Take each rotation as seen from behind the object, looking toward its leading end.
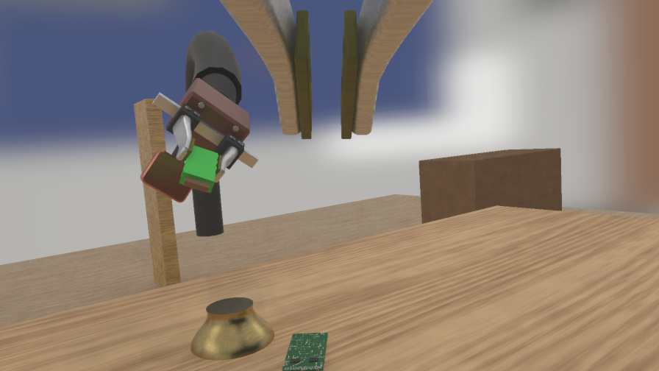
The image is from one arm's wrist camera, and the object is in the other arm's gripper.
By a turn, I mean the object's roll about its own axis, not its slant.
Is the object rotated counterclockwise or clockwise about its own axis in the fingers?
clockwise
